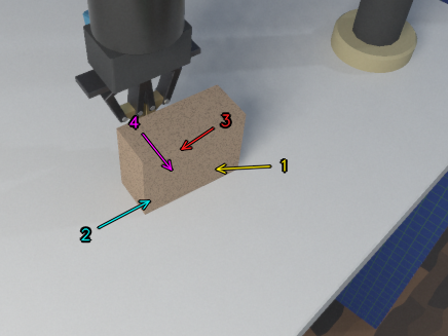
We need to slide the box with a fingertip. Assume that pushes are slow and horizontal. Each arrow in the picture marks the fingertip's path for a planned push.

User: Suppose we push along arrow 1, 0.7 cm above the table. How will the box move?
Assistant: It slides, and turns counterclockwise by about 10° (seen from above).
